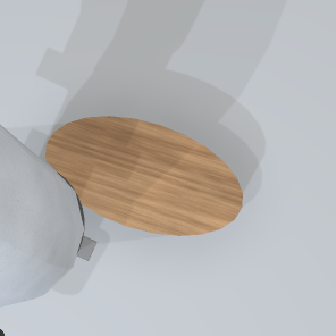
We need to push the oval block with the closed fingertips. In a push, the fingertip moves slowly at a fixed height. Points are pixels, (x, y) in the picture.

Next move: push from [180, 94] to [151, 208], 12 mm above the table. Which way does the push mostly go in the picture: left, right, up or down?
down

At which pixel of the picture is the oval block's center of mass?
[143, 176]

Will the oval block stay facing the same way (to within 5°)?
No
